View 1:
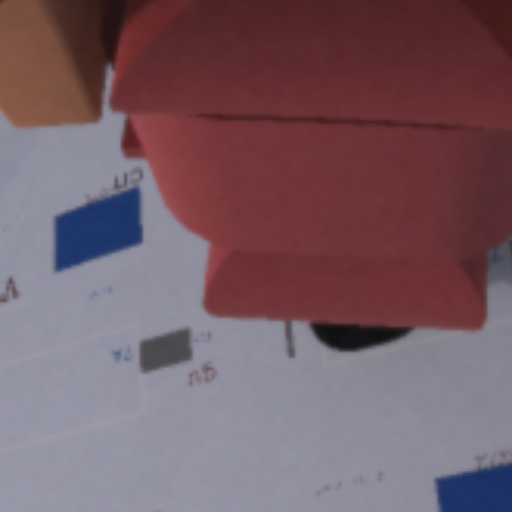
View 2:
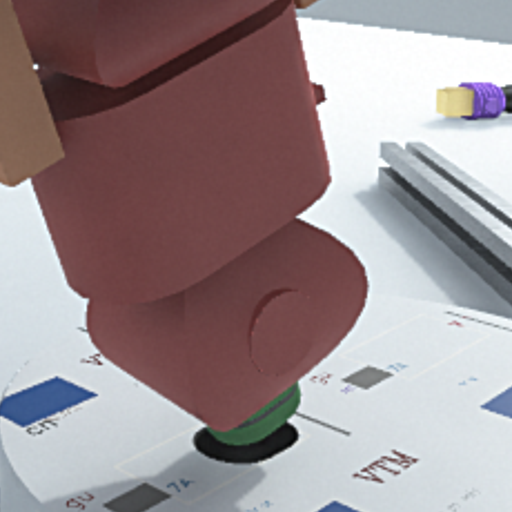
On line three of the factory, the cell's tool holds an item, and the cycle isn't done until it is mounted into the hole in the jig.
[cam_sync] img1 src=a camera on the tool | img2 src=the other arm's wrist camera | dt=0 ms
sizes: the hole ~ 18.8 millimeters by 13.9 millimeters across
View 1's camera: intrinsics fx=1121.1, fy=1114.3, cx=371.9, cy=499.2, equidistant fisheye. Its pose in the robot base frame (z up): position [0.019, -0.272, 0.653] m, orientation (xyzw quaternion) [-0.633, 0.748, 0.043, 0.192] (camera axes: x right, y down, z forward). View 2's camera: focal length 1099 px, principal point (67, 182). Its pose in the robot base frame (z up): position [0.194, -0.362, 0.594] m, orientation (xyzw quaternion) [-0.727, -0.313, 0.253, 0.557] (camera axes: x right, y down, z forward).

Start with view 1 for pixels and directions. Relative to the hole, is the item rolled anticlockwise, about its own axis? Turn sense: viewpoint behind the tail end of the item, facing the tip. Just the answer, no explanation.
no
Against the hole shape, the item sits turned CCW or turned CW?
CW
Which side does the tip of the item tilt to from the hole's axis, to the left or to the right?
left
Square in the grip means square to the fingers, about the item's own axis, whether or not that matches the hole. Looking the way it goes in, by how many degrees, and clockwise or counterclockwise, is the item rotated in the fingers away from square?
It's rotated 3° clockwise away from square.
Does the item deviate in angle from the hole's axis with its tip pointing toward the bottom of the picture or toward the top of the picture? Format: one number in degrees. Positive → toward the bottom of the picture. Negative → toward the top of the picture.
0
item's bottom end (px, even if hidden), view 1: (353, 280)
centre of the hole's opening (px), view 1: (367, 302)
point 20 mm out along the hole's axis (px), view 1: (317, 253)
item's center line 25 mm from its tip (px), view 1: (350, 206)
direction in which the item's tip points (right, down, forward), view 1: [0.00, 0.20, 0.98]
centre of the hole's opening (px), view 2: (245, 437)
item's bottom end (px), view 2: (254, 412)
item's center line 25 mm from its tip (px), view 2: (220, 292)
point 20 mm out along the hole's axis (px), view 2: (248, 328)
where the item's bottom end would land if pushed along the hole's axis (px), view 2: (254, 440)
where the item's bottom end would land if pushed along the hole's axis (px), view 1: (366, 292)
